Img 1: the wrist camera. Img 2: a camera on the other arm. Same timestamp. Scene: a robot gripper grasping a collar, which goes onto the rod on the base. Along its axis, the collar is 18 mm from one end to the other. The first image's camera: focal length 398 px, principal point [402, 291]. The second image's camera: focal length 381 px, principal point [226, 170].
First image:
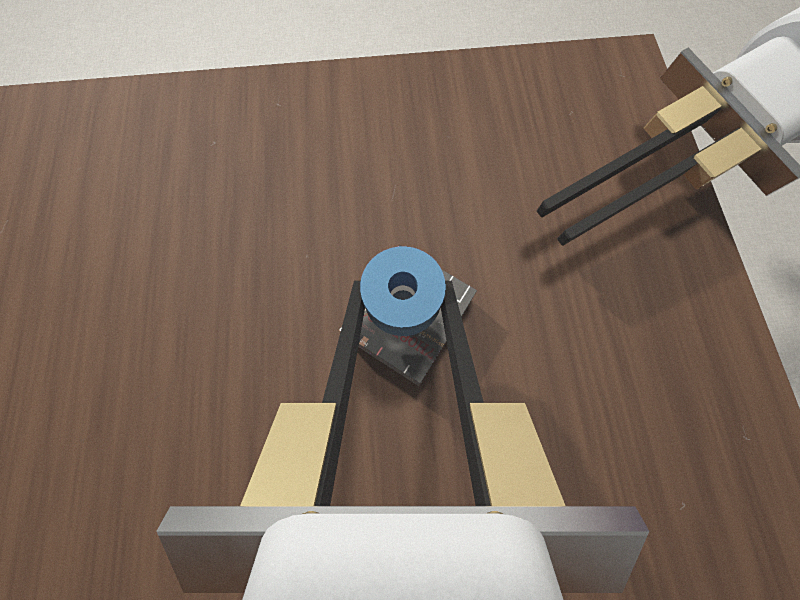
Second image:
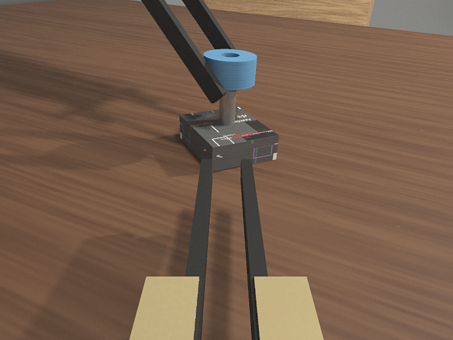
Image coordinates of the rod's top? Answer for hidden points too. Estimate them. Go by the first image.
[402, 301]
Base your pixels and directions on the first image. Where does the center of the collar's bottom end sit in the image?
[402, 298]
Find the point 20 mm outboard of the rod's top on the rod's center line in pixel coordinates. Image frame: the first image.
[402, 288]
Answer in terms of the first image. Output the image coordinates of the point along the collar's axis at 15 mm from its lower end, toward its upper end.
[402, 288]
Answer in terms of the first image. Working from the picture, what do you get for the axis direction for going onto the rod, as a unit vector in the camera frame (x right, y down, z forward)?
[0.00, 0.30, 0.95]
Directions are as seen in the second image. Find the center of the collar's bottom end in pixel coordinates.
[228, 82]
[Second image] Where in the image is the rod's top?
[228, 89]
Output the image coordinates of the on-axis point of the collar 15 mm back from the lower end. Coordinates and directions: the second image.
[229, 60]
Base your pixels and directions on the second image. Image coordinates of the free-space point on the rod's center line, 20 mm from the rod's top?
[229, 60]
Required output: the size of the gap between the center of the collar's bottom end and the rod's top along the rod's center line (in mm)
5 mm
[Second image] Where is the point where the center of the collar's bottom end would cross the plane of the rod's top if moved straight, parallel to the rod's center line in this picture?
[228, 89]
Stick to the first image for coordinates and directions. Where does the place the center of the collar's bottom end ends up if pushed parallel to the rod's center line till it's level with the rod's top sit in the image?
[402, 301]
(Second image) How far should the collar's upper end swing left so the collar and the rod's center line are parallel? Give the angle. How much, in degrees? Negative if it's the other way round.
0
